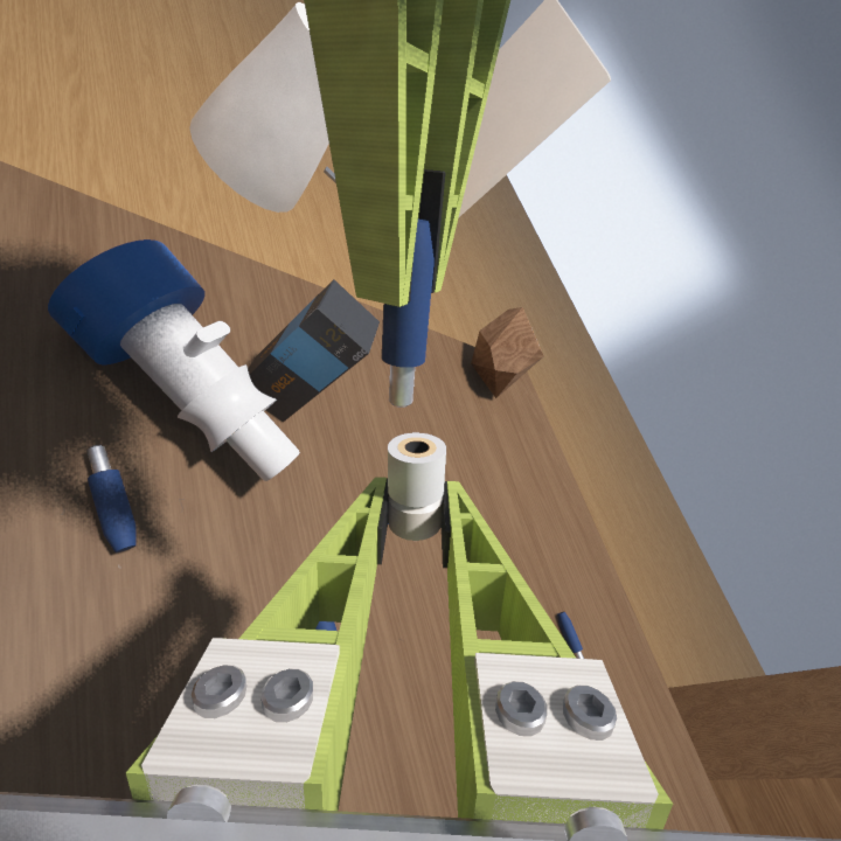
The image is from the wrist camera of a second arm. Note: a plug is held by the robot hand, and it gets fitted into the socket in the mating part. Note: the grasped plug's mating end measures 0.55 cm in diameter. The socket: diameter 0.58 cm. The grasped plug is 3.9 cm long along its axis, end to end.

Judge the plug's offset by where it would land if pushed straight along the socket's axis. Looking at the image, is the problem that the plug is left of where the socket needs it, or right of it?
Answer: It's left of it.
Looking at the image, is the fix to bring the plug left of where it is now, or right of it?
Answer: The fix is to bring it right.
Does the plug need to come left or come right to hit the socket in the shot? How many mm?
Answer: Right, 4.0 mm
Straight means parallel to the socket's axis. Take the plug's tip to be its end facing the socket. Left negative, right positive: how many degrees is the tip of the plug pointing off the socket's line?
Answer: -3°
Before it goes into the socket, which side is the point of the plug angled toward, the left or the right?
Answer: It's angled toward the left.
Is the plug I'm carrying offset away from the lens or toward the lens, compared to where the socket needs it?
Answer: It's offset away from the lens.
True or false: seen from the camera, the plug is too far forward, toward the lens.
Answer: False
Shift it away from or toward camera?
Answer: Toward
